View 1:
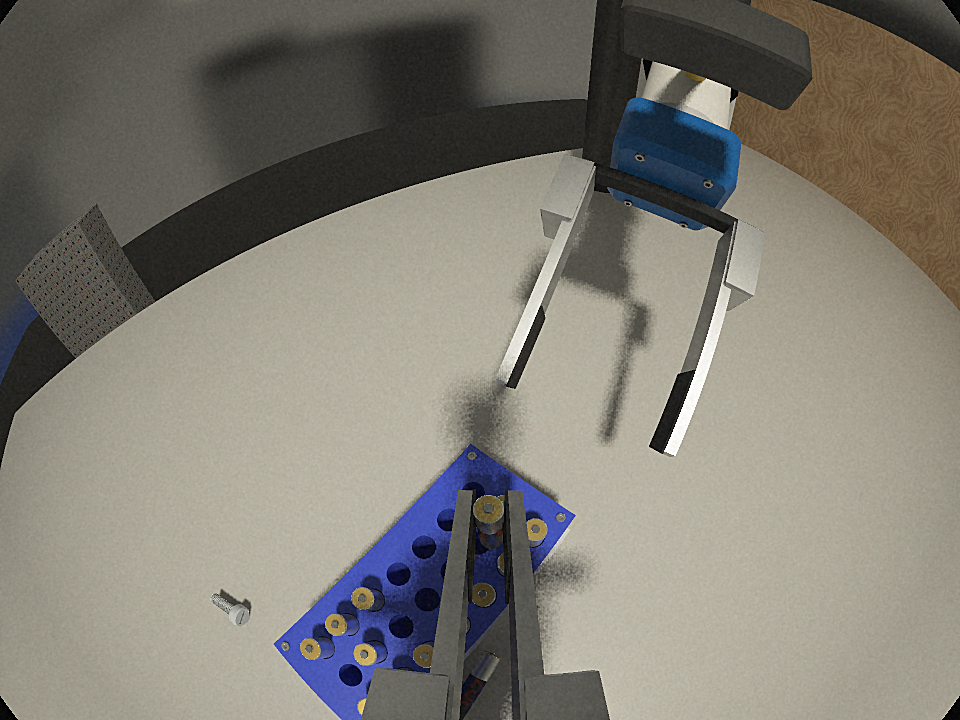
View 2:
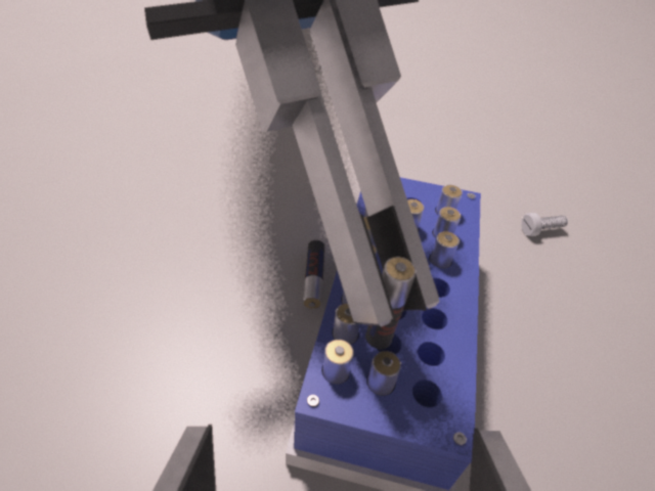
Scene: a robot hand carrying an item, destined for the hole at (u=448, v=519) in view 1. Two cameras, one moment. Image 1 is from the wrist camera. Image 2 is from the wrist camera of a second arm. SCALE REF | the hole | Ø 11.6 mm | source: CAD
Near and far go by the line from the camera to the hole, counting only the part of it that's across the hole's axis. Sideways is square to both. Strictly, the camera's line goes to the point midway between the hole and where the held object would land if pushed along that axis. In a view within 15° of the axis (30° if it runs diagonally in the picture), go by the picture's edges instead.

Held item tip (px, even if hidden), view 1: (491, 537)
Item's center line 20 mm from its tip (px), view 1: (490, 526)
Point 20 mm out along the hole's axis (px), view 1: (443, 508)
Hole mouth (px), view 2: (431, 353)
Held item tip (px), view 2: (378, 338)
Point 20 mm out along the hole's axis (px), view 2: (442, 326)
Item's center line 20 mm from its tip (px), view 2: (387, 309)
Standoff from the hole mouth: 8.9 mm
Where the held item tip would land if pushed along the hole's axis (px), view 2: (375, 350)
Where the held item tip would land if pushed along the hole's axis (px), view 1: (492, 541)
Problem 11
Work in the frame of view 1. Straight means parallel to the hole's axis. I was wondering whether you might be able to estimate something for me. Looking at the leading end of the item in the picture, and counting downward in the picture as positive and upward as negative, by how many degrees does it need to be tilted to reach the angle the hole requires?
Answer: -2°
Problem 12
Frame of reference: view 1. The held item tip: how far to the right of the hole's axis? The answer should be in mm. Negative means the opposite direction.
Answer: 20.5
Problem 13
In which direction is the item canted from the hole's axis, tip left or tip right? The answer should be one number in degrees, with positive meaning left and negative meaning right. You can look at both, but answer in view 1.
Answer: 0
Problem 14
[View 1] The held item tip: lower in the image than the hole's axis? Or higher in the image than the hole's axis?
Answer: Lower
